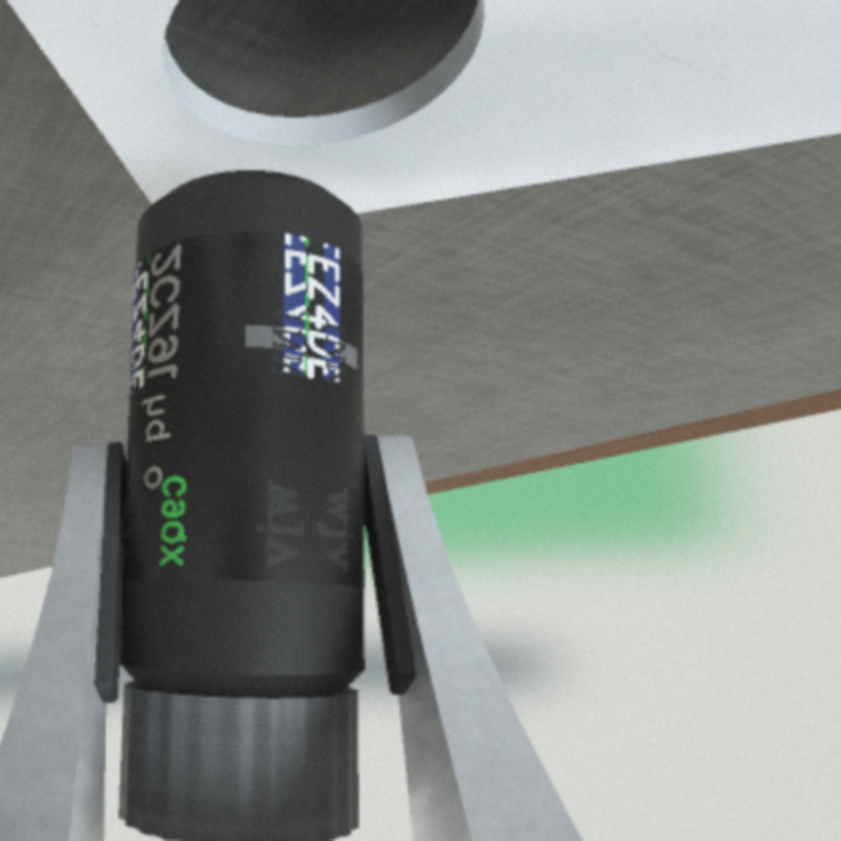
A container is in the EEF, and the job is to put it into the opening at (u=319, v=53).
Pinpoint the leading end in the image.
(249, 220)
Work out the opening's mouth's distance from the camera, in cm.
8.6 cm
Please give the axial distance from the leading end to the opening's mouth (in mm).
9 mm
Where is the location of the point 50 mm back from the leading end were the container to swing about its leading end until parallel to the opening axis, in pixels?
(268, 696)
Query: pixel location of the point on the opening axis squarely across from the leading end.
(325, 144)
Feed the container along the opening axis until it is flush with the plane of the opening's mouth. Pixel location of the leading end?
(246, 141)
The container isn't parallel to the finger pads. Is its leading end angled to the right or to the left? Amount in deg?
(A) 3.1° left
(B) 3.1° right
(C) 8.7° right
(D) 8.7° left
B
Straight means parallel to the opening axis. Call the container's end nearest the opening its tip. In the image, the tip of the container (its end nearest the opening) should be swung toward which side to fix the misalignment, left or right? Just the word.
left
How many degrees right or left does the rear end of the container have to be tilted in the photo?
3.1° right.
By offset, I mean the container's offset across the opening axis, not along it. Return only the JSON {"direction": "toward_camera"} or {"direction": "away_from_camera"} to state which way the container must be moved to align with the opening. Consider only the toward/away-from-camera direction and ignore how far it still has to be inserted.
{"direction": "toward_camera"}
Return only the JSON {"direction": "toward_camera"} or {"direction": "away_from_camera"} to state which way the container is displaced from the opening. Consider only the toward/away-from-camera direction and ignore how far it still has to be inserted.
{"direction": "away_from_camera"}
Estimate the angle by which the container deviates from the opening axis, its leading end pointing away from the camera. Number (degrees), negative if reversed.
-0.6
